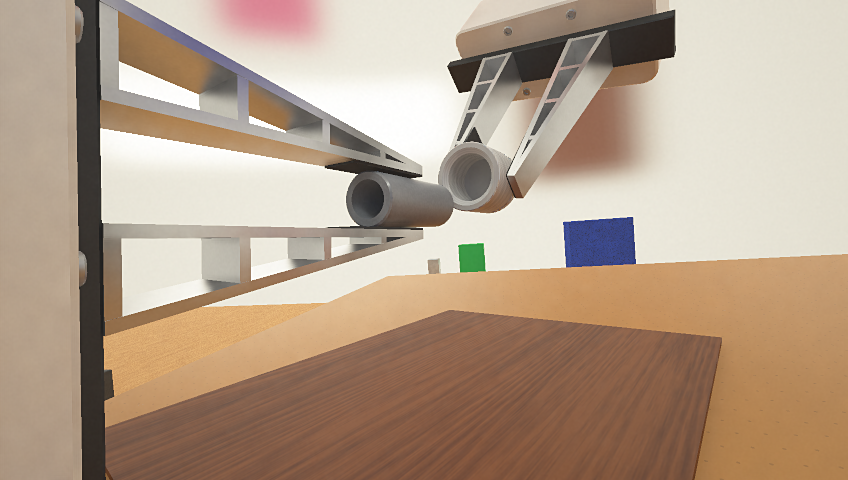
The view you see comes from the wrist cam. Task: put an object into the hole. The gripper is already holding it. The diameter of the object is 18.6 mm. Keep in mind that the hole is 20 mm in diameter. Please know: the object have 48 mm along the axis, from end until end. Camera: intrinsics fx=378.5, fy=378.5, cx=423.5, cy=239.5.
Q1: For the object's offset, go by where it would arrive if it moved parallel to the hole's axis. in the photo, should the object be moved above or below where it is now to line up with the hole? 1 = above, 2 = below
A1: 1

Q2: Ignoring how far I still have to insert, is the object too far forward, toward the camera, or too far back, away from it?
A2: It's too far back.

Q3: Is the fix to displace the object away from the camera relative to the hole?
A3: No

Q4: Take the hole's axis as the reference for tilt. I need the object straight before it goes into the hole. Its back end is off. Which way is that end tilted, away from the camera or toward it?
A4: Toward the camera.
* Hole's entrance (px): (467, 176)
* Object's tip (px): (434, 205)
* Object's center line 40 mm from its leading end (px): (382, 200)
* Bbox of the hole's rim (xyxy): [446, 152, 489, 200]
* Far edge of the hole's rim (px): (446, 173)
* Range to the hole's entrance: 16.0 cm
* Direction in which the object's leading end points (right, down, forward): [0.47, -0.04, 0.88]
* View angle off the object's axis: 26 deg
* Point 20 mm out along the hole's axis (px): (442, 170)
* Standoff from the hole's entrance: 1.1 mm
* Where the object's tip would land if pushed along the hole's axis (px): (435, 205)
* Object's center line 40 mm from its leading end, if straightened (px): (373, 199)
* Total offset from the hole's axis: 19.2 mm
